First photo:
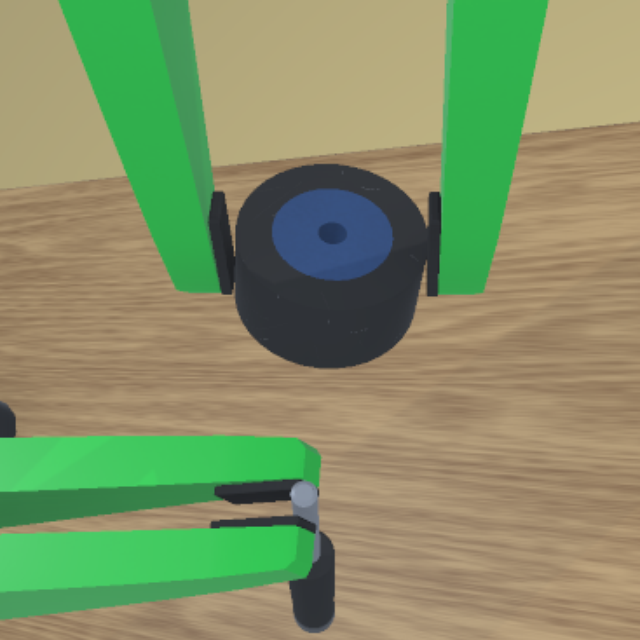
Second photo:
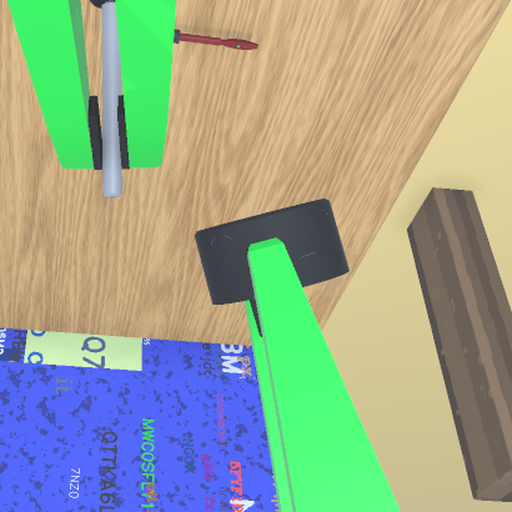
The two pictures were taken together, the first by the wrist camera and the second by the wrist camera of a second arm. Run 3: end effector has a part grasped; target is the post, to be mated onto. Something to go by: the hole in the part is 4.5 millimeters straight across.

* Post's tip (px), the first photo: (304, 492)
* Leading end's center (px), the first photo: (325, 296)
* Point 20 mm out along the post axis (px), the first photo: (300, 455)
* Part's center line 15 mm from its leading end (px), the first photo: (332, 237)
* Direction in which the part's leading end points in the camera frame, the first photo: [-0.09, 0.62, 0.78]
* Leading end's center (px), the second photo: (260, 215)
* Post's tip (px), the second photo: (112, 197)
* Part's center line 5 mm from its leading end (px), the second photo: (266, 237)
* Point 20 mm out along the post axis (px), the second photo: (113, 289)
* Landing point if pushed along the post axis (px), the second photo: (259, 195)
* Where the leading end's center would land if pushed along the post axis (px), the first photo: (325, 307)

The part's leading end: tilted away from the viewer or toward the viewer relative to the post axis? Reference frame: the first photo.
Toward

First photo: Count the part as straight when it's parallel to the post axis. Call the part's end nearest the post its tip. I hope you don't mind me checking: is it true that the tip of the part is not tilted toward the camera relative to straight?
No

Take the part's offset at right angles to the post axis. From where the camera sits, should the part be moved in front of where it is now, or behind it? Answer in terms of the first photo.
in front

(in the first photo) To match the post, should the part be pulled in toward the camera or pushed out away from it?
Pulled in

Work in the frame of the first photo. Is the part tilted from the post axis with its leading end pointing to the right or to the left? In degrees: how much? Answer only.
Left, 5 degrees

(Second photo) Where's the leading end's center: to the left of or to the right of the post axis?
Right
